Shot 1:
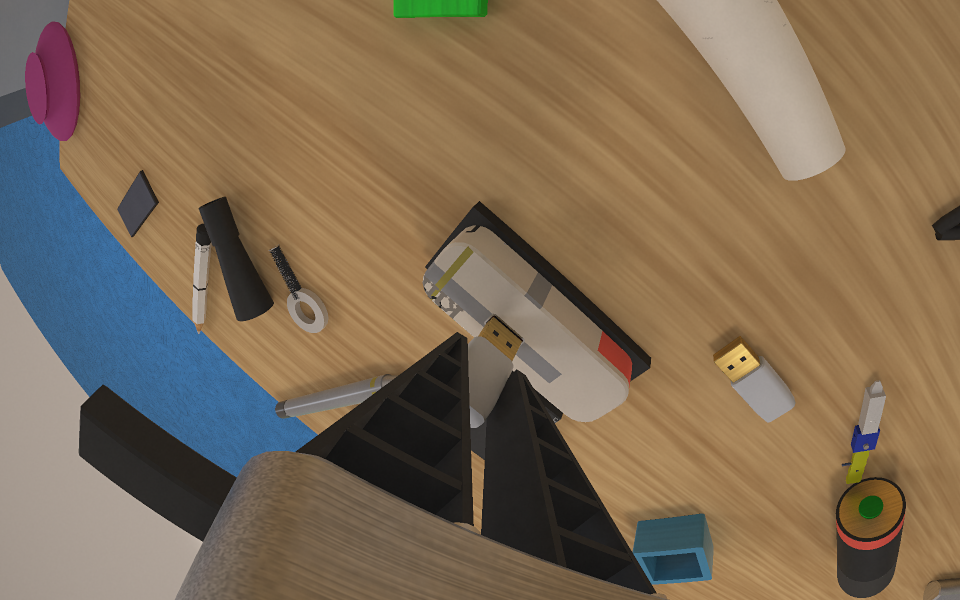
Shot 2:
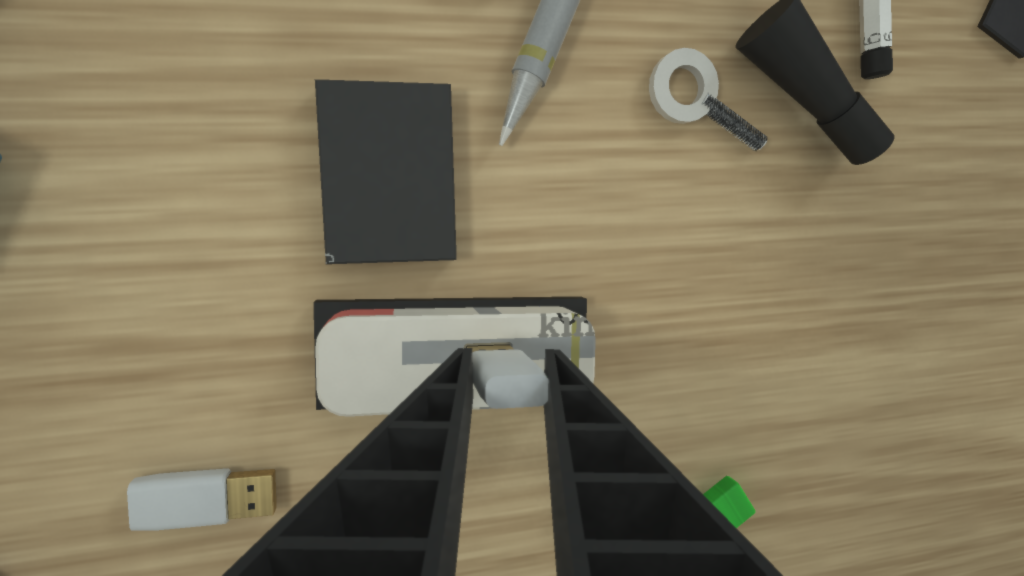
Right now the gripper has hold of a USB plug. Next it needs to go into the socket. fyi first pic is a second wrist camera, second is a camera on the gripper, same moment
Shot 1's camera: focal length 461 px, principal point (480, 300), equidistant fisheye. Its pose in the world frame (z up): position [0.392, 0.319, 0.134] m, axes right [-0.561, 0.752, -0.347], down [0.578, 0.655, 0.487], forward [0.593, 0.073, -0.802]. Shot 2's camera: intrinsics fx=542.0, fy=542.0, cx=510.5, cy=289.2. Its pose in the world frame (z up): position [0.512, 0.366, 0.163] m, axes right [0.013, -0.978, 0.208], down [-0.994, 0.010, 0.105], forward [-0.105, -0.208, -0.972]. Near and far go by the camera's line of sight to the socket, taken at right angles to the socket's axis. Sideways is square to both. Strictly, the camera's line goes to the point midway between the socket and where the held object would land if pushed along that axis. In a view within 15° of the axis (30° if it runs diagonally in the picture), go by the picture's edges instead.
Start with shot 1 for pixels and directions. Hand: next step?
It's lined up and straight, so slide it straight in.
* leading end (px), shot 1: (503, 332)
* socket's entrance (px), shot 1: (504, 331)
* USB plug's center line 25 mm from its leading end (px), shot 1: (475, 382)
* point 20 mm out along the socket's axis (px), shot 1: (482, 370)
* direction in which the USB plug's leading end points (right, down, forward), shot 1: [0.35, -0.49, 0.80]
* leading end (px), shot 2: (488, 353)
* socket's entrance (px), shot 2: (488, 353)
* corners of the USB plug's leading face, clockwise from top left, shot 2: (466, 346), (510, 345), (510, 361), (466, 362)
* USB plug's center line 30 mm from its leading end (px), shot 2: (511, 383)
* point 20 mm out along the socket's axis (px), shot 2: (502, 372)
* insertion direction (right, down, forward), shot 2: [-0.21, -0.11, 0.97]
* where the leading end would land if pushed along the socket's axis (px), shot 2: (488, 353)
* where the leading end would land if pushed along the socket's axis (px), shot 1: (504, 331)
